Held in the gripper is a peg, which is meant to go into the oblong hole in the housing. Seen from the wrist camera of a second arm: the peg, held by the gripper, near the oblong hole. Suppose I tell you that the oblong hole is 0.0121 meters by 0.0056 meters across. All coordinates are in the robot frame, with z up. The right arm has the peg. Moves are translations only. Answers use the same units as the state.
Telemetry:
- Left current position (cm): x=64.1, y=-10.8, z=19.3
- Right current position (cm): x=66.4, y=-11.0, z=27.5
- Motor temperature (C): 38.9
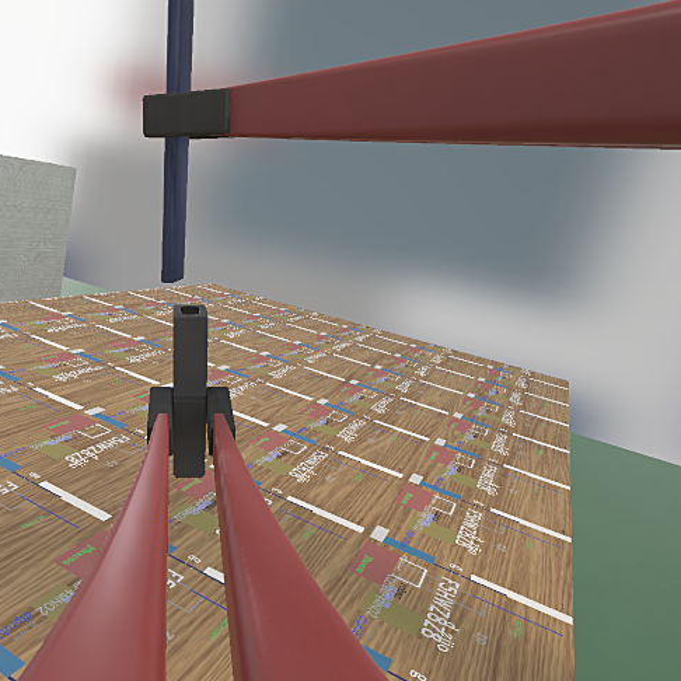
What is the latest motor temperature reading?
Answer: 38.9 C
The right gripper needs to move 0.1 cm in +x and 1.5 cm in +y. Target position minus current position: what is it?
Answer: x=0.1, y=1.5, z=0.0
